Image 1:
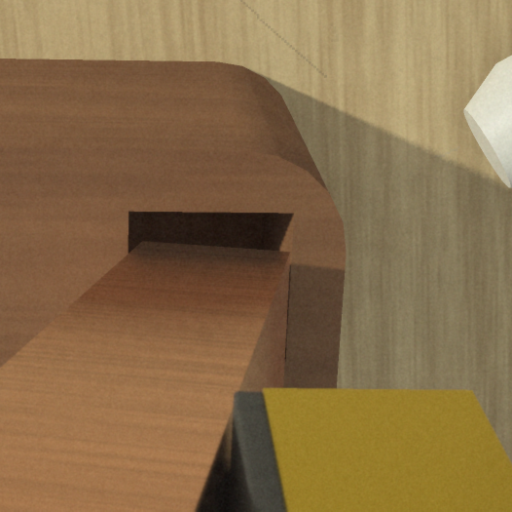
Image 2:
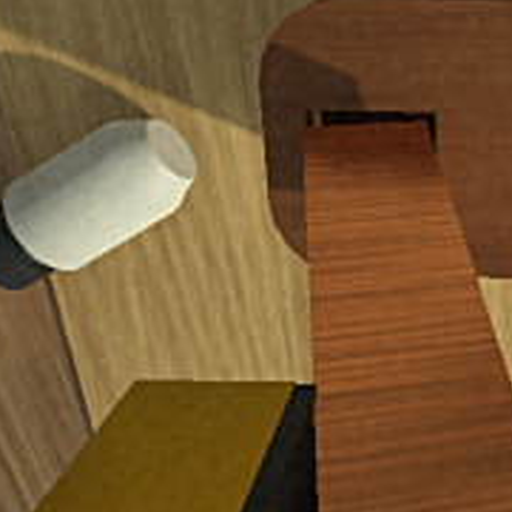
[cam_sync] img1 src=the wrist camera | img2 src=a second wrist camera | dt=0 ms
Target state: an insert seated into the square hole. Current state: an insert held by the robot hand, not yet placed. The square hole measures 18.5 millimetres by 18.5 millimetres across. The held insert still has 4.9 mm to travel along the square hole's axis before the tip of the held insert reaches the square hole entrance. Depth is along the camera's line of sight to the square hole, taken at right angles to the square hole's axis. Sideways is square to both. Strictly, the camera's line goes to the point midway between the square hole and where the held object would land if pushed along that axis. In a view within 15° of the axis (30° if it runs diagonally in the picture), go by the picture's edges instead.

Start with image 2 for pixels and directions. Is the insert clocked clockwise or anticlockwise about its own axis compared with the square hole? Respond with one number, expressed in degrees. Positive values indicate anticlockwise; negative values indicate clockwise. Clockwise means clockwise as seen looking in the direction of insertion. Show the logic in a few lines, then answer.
Across its tip, its midline runs from (311, 178) to (420, 171)
Matched to the square hole, that would run from (311, 178) to (420, 171)
So it's rolled about 0°
So: 0
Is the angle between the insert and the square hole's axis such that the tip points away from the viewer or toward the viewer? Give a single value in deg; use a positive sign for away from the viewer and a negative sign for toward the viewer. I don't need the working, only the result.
-6
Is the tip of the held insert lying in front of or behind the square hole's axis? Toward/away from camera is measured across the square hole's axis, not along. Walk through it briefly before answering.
Image 2: tip at (366, 175), square hole at (373, 173)
Image 1: tip at (213, 318), square hole at (208, 288)
Let g be the gap along the axis, d the offset away from image 2's camera, and s the offset to the right in image 2
s ≈ -0.7 mm
In image 2 it looks 0.5 mm out along the axis: 0.33 g + 0.94 d + 0.01 s = 0.5
In image 1 it looks 3.3 mm out along the axis: 0.42 g - 0.76 d - 0.5 s = 3.3
Solving: g = 4.9 mm, d = -1.2 mm
So: in front
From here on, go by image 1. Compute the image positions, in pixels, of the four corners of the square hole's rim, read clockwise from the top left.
(128, 211), (294, 212), (285, 362), (126, 361)
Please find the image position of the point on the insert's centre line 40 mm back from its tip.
(140, 447)
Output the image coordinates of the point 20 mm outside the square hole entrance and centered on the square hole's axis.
(221, 374)
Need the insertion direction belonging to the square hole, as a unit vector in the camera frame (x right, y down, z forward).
[-0.03, -0.29, 0.96]
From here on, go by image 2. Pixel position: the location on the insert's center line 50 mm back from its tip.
(413, 447)
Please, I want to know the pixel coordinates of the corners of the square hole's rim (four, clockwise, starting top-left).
(305, 110), (436, 112), (437, 233), (312, 232)
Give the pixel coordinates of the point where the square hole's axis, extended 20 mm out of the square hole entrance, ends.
(352, 223)
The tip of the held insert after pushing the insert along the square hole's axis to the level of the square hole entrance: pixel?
(371, 164)
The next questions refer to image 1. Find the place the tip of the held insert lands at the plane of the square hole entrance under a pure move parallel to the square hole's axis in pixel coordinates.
(210, 299)
